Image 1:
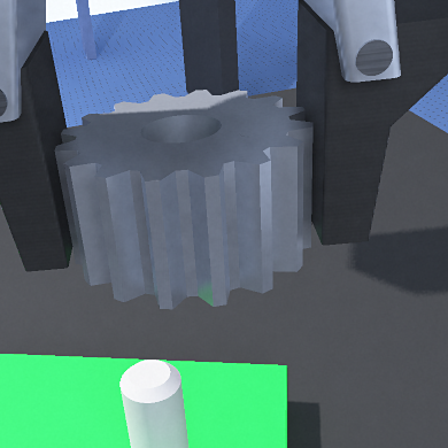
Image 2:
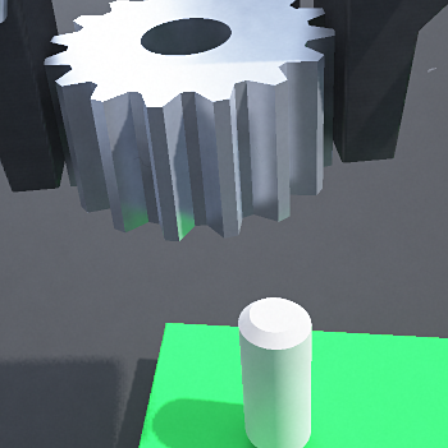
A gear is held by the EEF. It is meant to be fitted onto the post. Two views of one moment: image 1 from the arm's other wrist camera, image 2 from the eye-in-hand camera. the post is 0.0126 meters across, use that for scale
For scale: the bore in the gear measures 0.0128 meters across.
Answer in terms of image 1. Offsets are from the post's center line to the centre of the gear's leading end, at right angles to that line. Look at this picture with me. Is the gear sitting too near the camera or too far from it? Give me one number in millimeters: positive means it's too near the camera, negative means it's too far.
+3.3 mm
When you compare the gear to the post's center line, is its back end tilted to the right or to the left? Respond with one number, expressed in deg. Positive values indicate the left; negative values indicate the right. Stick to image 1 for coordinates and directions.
0
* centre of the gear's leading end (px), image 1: [190, 241]
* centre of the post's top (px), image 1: [149, 373]
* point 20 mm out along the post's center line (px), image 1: [137, 292]
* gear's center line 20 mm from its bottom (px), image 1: [180, 132]
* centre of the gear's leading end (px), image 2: [197, 158]
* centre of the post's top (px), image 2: [274, 314]
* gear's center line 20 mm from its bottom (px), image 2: [185, 40]
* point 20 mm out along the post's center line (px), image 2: [271, 222]
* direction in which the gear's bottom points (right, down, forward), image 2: [0.14, 0.84, 0.53]
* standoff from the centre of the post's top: 31.6 mm
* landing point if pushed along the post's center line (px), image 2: [211, 308]
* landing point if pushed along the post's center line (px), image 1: [203, 378]
